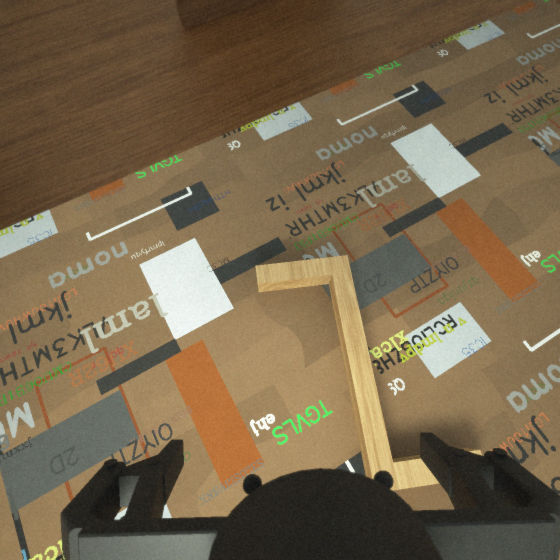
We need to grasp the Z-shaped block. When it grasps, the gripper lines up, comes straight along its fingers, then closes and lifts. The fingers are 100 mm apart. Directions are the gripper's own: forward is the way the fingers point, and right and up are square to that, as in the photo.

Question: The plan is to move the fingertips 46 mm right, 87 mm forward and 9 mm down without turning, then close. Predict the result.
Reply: It's held firmly, and lifts cleanly.

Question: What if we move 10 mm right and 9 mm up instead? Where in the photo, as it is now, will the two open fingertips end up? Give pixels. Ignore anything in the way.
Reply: [207, 430] and [444, 423]

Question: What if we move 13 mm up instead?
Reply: [182, 421] and [420, 415]

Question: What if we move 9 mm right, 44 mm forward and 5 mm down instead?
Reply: [221, 417] and [404, 412]

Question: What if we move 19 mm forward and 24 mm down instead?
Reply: [195, 479] and [403, 473]

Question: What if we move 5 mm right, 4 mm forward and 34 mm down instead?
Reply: [199, 522] and [426, 515]

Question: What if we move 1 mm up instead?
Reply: [183, 450] and [420, 444]

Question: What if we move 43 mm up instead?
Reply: [179, 351] and [420, 345]

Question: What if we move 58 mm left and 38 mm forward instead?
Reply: [89, 417] and [281, 411]
